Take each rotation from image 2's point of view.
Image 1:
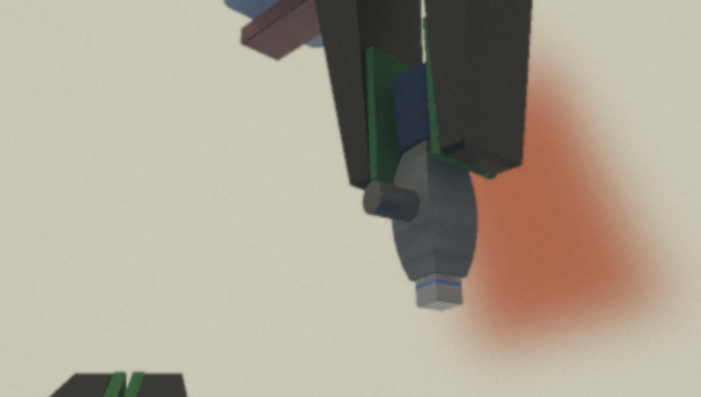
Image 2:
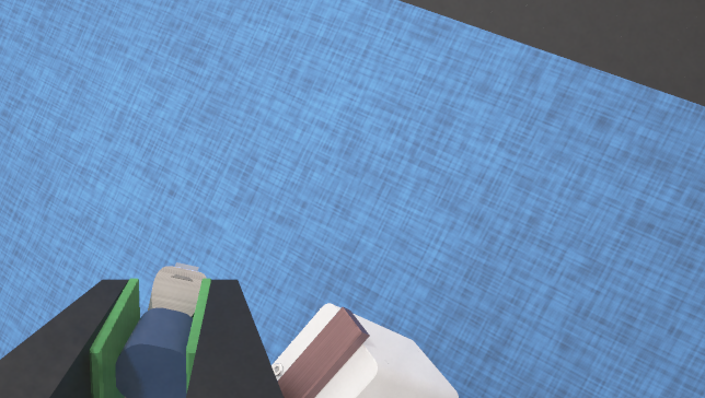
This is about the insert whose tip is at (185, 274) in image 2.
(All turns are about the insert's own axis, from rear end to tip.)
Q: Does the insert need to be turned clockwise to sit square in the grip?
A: No
